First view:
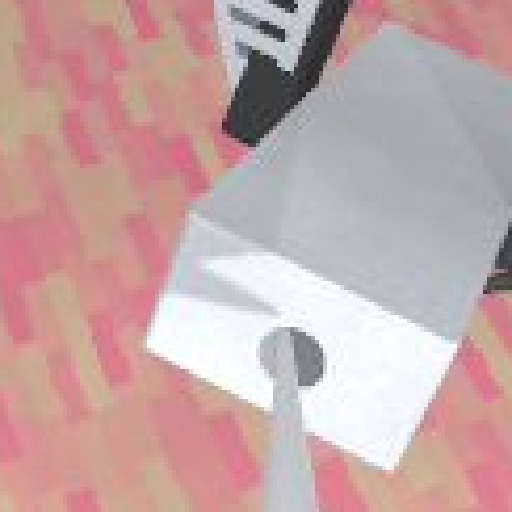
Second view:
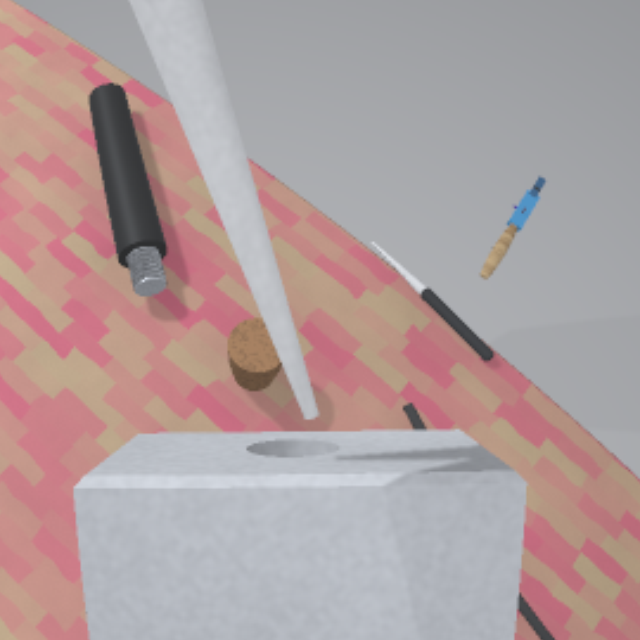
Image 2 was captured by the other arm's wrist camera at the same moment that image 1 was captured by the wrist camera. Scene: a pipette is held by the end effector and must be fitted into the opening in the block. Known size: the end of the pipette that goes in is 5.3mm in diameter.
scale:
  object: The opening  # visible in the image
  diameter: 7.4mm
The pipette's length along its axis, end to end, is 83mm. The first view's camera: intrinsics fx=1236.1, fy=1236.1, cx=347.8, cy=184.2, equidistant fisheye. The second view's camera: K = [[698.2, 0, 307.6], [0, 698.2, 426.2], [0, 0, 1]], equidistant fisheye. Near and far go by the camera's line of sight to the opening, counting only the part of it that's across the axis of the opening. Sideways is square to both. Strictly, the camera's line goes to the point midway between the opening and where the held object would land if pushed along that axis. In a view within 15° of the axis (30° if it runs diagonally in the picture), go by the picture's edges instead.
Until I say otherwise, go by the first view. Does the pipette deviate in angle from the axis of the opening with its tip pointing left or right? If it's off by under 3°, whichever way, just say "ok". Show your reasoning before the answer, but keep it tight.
Tip at x=284, y=331
20 mm back along its center line: x=287, y=444
If it were straight, that would be at x=210, y=438
The difference has a component of 67.2 px right
At about 11.63 px/mm, that's 67.2 / 11.63 = 5.8 mm
Its rear end leans asin(5.8 / 20) = 17° that way, so its tip points left
Answer: Left
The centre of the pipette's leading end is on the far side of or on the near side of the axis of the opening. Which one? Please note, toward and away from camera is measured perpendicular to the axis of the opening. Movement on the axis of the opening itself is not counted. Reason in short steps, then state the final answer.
The first view: tip at x=284, y=331, opening at x=291, y=358
The second view: tip at x=312, y=416, opening at x=293, y=447
Let g be the gap along the axis, d the offset away from the first view's camera, and s the offset to the right in the first view
s ≈ -2.1 mm
In the first view it looks -1.8 mm out along the axis: 0.58 g + 0.82 d + 0.01 s = -1.8
In the second view it looks 2.2 mm out along the axis: 0.98 g + 0.19 d + 0.03 s = 2.2
Solving: g = 3.2 mm, d = -4.4 mm
Answer: Near side
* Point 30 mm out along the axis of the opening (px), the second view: x=289, y=72
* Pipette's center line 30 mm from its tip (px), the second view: x=172, y=19
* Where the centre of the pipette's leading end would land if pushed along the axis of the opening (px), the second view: x=312, y=459
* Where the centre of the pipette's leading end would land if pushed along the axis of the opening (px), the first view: x=294, y=317
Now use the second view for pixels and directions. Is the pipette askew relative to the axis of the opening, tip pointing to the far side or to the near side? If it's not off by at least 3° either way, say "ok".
Far side
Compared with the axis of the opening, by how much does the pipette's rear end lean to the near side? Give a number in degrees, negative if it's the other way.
7
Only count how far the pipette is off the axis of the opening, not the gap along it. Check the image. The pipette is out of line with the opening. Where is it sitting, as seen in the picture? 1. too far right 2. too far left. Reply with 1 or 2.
1
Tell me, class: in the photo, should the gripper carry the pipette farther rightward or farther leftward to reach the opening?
It should carry it farther leftward.
